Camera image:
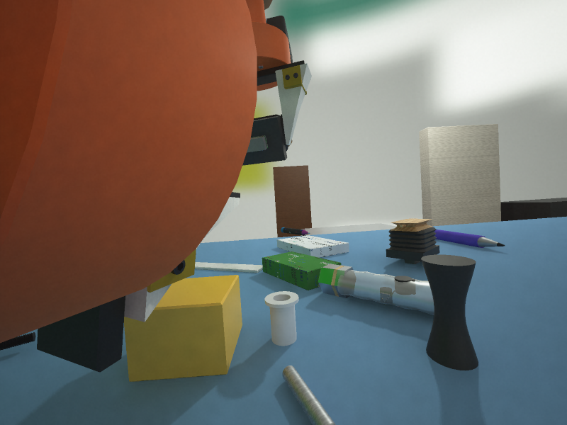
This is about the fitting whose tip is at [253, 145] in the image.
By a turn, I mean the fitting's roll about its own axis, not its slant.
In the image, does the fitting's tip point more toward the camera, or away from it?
Toward
